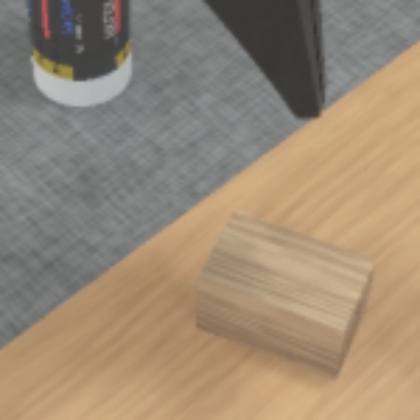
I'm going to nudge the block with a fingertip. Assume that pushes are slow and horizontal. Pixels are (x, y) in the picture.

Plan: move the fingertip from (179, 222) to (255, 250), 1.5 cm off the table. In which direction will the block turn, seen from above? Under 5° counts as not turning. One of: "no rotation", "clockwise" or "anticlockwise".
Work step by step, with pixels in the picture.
In the picture, it goes mostly right.
The center of mass is at (284, 294).
The push's line passes above the center of mass.
Pushing right, above the center of mass, turns it clockwise.
Answer: clockwise
